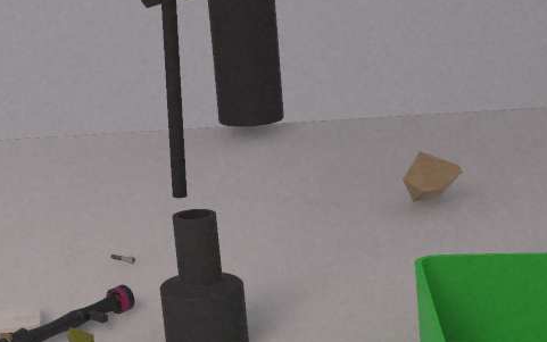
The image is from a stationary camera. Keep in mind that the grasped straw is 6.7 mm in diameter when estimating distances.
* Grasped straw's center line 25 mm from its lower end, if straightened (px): (174, 143)
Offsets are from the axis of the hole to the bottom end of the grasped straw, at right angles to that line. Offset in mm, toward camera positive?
-3 mm
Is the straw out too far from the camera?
Yes
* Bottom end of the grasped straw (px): (179, 196)
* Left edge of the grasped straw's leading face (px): (172, 196)
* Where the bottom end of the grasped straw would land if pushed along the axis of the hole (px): (181, 213)
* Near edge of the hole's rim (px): (194, 219)
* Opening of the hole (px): (194, 214)
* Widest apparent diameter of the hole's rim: 34 px
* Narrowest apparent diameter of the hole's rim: 9 px
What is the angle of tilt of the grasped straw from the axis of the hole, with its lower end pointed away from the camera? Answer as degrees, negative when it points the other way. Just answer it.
2
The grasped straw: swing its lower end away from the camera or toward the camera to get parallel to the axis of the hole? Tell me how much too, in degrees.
2° toward
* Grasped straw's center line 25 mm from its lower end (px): (176, 144)
